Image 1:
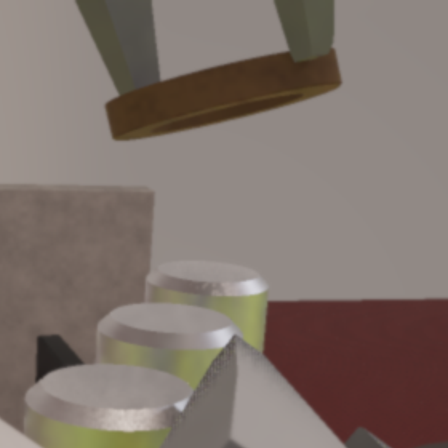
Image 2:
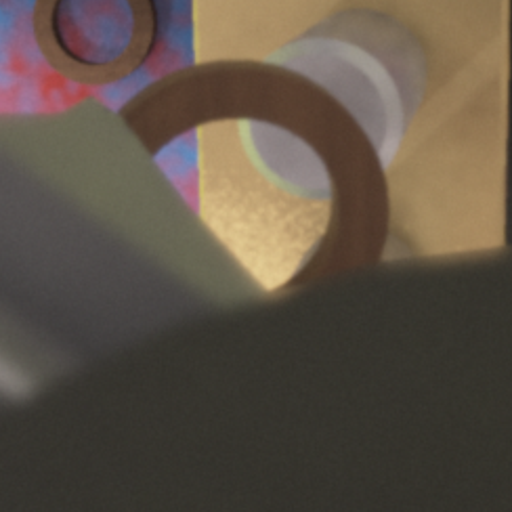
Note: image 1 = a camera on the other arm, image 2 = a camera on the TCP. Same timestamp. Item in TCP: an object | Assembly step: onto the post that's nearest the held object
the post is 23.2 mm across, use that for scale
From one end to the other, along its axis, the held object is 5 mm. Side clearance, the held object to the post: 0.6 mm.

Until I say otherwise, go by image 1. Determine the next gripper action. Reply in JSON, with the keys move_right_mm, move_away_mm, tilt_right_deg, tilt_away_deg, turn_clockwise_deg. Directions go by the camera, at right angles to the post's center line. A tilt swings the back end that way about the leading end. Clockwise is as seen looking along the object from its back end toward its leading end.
{"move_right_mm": -6.3, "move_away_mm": -3.7, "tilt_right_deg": 17, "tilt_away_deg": -9, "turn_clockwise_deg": 0}
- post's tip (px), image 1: (171,317)
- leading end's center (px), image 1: (226,113)
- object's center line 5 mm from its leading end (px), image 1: (219,81)
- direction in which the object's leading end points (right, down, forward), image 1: [0.23, 0.97, 0.13]
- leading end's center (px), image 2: (229,205)
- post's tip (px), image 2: (316,122)
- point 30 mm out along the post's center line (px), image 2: (278,166)
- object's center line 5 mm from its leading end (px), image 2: (233,219)
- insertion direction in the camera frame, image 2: [0.32, -0.23, 0.92]
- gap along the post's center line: 32 mm
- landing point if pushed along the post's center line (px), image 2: (277,154)
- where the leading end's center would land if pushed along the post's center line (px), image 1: (210,314)
